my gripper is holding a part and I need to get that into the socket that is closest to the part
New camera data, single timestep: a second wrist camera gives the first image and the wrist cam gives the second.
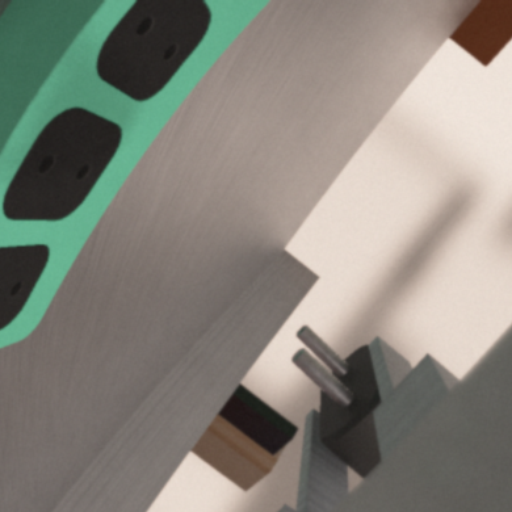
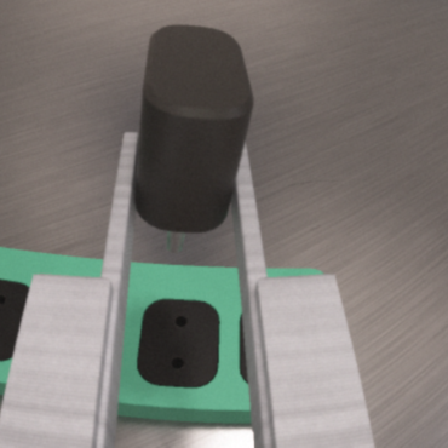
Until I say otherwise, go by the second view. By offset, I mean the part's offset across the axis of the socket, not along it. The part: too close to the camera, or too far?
Too far

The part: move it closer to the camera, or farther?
Closer

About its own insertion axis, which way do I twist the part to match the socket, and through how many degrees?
Clockwise, through 4 degrees.

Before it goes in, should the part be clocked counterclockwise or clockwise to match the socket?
clockwise

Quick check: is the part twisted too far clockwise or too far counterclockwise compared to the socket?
counterclockwise

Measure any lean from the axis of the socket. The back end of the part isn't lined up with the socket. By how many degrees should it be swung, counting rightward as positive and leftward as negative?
-7°

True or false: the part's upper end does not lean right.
false

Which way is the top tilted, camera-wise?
Away from the camera.

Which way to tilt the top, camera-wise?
Toward the camera.
